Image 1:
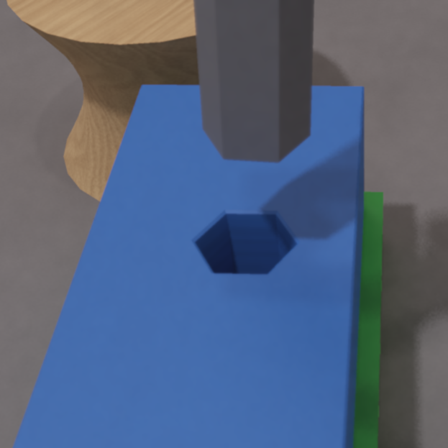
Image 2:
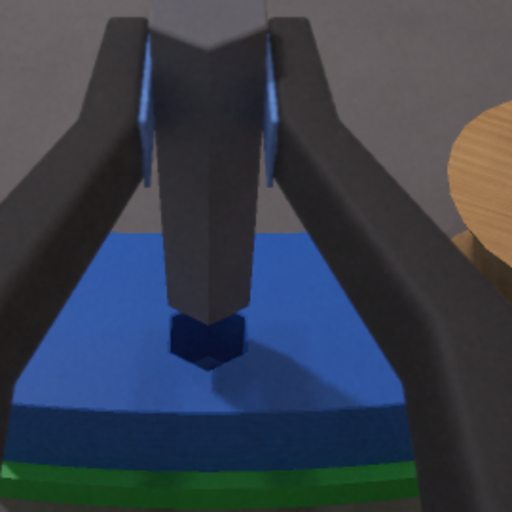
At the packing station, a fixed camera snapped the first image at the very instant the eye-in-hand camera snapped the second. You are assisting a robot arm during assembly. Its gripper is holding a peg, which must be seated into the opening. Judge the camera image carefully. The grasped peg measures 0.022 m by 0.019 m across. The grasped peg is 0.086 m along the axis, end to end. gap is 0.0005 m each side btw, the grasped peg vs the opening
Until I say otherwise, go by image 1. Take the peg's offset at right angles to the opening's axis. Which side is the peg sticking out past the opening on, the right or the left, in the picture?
right
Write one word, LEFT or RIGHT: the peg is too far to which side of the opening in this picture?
RIGHT
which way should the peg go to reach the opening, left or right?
left
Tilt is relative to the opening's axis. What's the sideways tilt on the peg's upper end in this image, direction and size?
Right, 3°
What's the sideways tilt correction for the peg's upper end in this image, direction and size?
Left, 3°
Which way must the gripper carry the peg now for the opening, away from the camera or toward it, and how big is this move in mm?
Away from the camera, 0.7 mm.
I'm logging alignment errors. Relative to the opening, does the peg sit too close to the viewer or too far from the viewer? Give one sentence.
It sits too close to the viewer.
